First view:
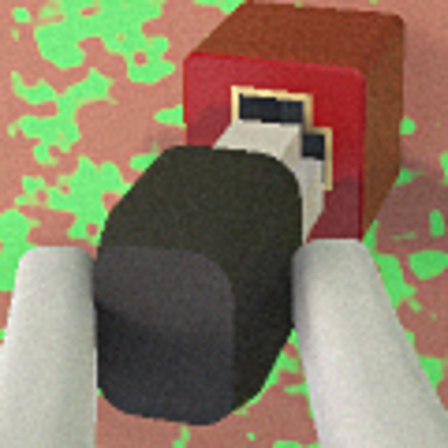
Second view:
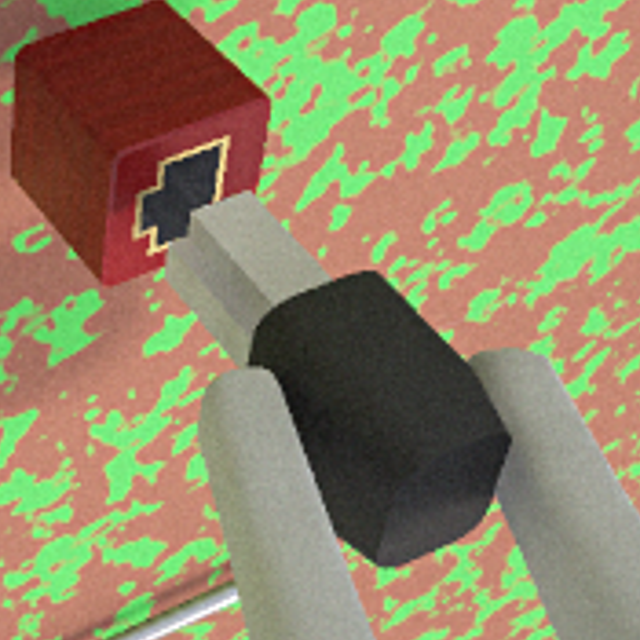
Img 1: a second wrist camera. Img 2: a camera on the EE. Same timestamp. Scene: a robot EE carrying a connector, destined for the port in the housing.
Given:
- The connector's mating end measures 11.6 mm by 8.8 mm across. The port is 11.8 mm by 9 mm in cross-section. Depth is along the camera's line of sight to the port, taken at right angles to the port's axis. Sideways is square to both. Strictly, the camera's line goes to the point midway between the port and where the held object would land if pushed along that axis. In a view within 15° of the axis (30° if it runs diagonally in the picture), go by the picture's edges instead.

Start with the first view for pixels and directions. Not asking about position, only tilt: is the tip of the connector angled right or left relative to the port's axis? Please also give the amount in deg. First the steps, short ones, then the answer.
Tip at (268, 177)
30 mm back along its center line: (175, 316)
If it were straight, that would be at (164, 316)
The difference has a component of 10.7 px right
At about 11.78 px/mm, that's 10.7 / 11.78 = 0.9 mm
Its rear end leans asin(0.9 / 30) = 2° that way, so its tip points left
=> Left, 2 deg

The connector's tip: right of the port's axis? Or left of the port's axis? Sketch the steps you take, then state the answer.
Tip at (268, 177), port at (271, 152)
Gap along the axis ≈ 6.3 mm
Pushed straight in, it lands at (285, 154)
Its miss has a component of 14.7 px right
Scale that way ≈ 9.66 px/mm
Offset = 14.7 / 9.66 = 1.5 mm
=> Right
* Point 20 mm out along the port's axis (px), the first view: (209, 232)
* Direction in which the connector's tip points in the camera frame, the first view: [0.33, -0.28, 0.90]
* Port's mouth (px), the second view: (187, 196)
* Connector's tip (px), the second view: (212, 240)
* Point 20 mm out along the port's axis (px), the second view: (315, 329)
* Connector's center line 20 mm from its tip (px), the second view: (341, 386)
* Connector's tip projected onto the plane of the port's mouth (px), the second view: (175, 200)
